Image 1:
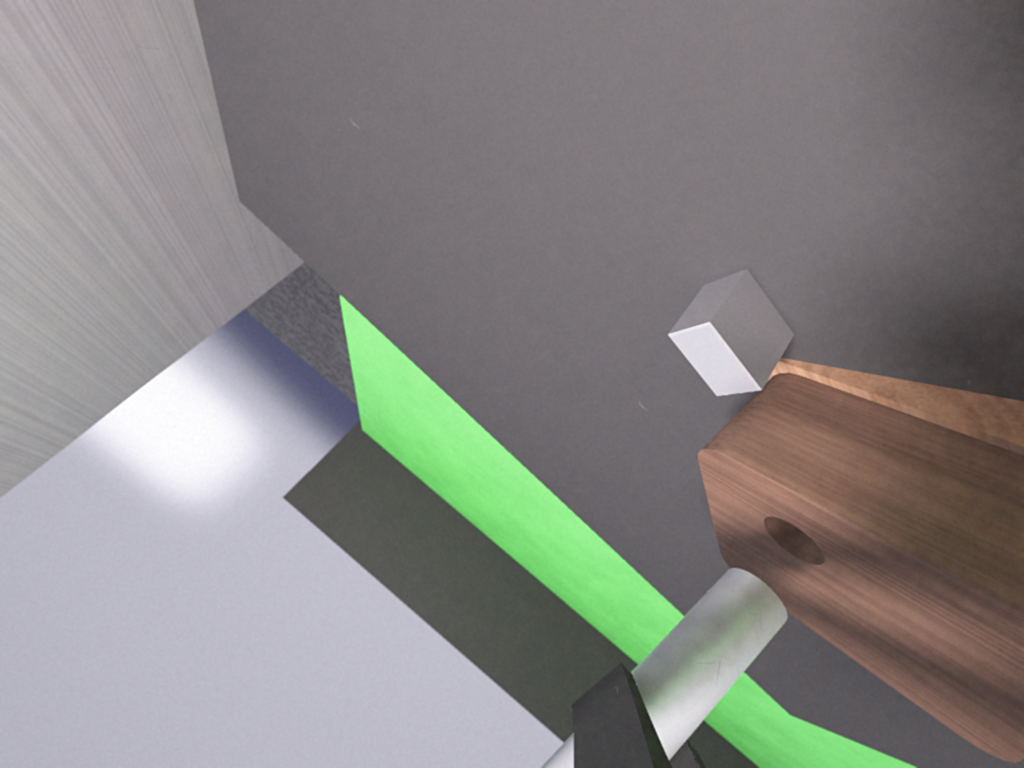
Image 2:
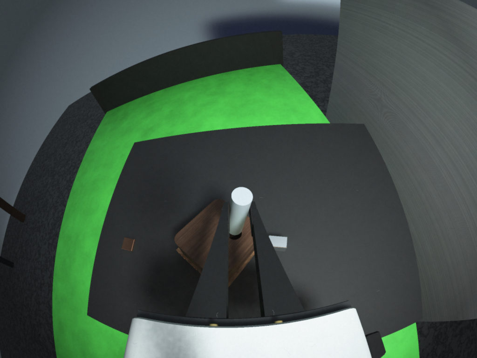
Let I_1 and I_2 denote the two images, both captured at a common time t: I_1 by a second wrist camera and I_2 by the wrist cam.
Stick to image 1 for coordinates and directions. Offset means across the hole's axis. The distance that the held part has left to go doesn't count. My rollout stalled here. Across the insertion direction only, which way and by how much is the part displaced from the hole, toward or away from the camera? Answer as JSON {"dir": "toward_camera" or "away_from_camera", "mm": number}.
{"dir": "toward_camera", "mm": 3.7}

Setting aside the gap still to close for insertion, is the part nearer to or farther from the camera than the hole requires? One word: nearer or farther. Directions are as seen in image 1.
nearer

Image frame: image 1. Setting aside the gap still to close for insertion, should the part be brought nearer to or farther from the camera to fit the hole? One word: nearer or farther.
farther

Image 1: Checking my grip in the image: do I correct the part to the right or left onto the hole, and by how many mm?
Left, 1.7 mm

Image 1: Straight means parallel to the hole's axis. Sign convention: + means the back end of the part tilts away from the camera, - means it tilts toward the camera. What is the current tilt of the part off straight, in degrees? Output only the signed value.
-9

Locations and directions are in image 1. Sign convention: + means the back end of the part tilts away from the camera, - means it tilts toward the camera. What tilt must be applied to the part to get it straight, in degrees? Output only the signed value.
+9

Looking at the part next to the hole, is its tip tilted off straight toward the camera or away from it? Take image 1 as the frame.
Its tip is tilted off away from the camera.
